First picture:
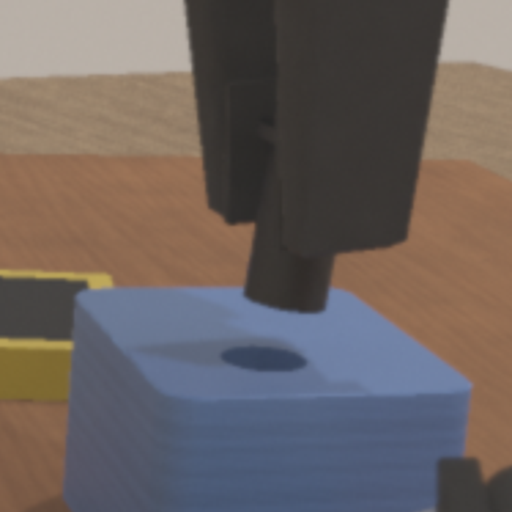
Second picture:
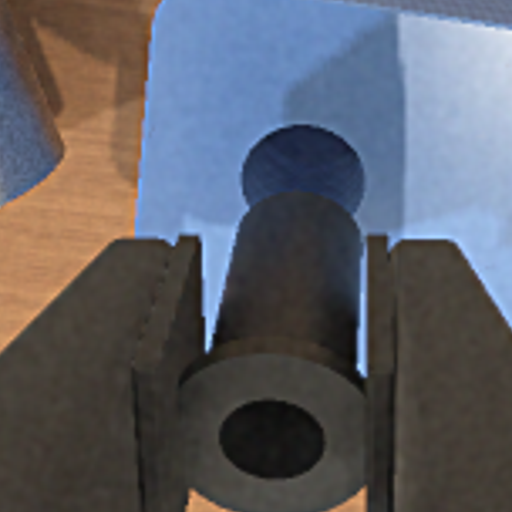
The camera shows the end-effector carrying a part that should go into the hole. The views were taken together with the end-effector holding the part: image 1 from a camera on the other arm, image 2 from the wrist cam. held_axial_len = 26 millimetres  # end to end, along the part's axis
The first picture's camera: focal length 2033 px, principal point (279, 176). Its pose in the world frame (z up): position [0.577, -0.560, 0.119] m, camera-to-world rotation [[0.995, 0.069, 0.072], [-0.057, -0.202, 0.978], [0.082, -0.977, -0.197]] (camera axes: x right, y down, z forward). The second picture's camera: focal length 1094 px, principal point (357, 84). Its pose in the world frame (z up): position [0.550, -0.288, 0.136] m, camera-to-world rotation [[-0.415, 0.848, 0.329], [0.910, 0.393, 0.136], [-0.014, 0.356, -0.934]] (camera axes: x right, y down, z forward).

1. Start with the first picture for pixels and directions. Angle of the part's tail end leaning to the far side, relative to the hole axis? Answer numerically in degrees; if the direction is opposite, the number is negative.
2

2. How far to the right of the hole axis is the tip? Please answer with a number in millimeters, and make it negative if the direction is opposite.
2.3

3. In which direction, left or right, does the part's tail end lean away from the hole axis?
Right

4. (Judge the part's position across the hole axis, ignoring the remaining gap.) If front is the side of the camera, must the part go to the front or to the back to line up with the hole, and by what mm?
To the front, 1.3 mm.

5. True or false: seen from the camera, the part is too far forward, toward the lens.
False
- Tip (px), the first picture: (284, 301)
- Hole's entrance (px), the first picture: (263, 358)
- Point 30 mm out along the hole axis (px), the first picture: (280, 157)
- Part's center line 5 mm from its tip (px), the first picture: (290, 268)
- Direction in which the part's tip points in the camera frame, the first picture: [-0.18, 0.97, 0.17]
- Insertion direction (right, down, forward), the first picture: [-0.08, 0.98, 0.20]
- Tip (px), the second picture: (299, 245)
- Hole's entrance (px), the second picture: (303, 182)
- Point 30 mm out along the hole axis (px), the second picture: (280, 351)
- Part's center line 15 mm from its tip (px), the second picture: (285, 347)
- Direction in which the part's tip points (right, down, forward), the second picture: [0.03, -0.45, 0.89]
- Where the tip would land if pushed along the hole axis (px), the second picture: (304, 204)
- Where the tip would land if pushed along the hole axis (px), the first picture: (279, 357)

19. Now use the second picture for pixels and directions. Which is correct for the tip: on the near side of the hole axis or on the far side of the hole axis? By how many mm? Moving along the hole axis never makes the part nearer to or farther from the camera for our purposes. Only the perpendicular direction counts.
Far side, 2.6 mm
